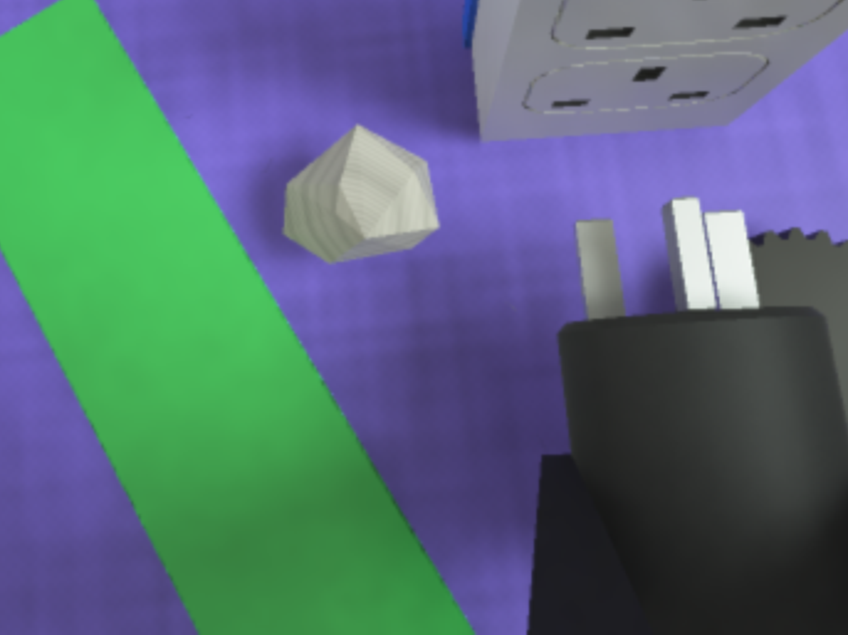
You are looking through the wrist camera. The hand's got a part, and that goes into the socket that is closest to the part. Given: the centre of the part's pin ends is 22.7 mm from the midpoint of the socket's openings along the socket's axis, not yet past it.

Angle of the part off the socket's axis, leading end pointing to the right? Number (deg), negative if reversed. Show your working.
Leading end at x=667, y=207
50 mm back along its center line: x=720, y=539
If it were straight, that would be at x=718, y=539
The difference has a component of 1.4 px to the right
At about 7.0 px/mm, that's 1.4 / 7.0 = 0.2 mm
Its back end leans asin(0.2 / 50) = 0° that way
Answer: 0

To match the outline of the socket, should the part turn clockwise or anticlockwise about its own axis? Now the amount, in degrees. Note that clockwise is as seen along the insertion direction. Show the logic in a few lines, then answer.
Across its leading end, its midline runs from x=581, y=213 to x=755, y=201
Matched to the socket, that would run from x=581, y=213 to x=754, y=201
So it's rolled about 1° anticlockwise
Answer: clockwise, 1°

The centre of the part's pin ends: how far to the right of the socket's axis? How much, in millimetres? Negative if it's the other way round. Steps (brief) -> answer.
Leading end at x=667, y=207, socket at x=639, y=86
Gap along the axis ≈ 22.7 mm
Pushed straight in, it lands at x=647, y=76
Its miss has a component of 9.5 px to the right
Scale that way ≈ 5.93 px/mm
Offset = 9.5 / 5.93 = 1.6 mm
Answer: 1.6

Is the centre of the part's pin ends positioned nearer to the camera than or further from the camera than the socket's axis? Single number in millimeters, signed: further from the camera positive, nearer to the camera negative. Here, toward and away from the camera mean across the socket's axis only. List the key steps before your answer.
Leading end at x=667, y=207, socket at x=639, y=86
Gap along the axis ≈ 22.7 mm
Pushed straight in, it lands at x=647, y=76
Its miss has a component of 8.6 px nearer to the camera
Scale that way ≈ 1.42 px/mm
Offset = 8.6 / 1.42 = 6.1 mm
Answer: -6.1

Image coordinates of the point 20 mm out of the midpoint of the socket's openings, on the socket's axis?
x=656, y=197
